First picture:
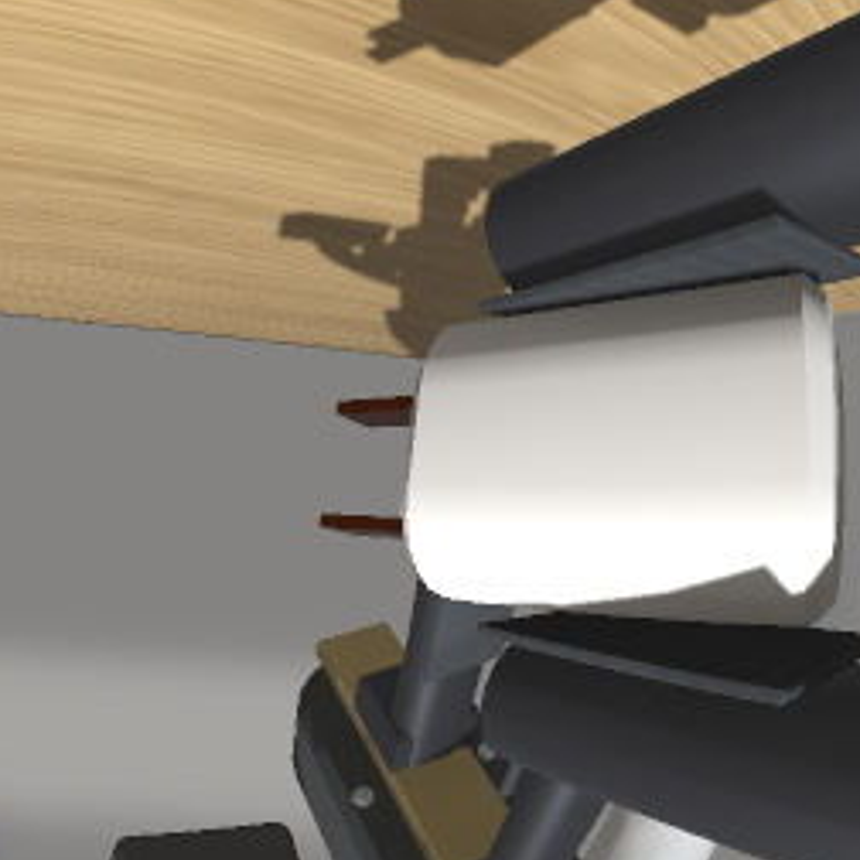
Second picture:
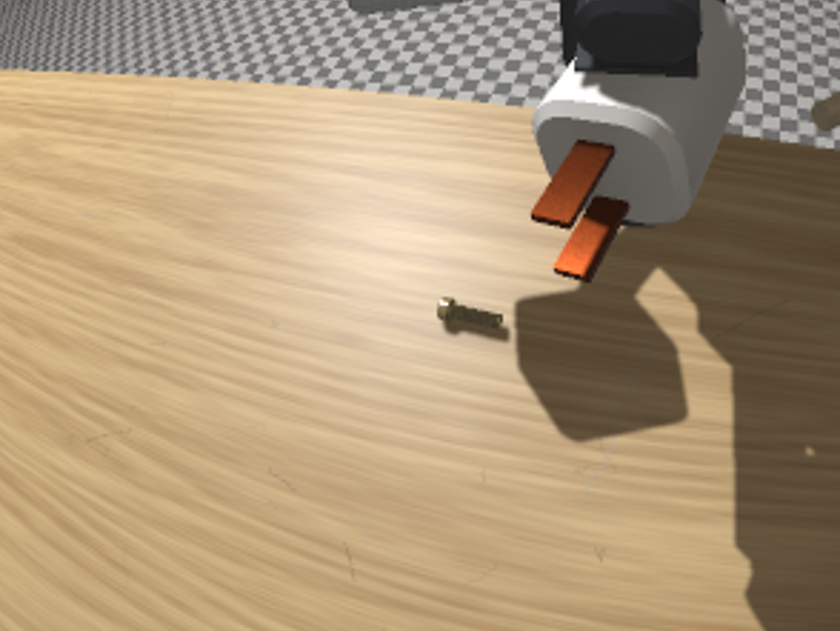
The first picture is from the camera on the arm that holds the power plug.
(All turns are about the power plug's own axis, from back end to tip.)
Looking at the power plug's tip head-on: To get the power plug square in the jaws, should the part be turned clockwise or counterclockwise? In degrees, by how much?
Clockwise, 12°
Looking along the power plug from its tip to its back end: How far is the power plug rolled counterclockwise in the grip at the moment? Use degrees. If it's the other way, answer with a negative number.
+12
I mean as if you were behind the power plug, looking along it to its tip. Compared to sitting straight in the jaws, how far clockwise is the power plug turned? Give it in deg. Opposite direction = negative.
+12
